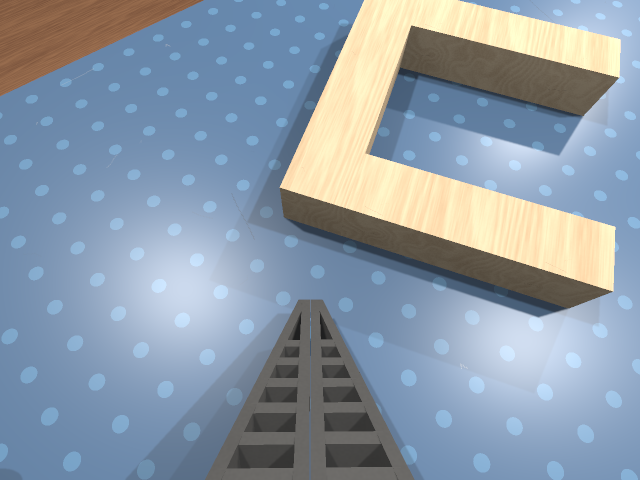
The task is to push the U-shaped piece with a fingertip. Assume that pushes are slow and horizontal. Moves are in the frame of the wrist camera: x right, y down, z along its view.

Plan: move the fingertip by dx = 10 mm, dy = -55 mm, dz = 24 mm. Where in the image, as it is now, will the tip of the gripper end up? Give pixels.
(336, 165)

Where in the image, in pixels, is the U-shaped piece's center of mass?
(434, 117)

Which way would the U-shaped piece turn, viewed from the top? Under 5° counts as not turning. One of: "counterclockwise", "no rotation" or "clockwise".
clockwise
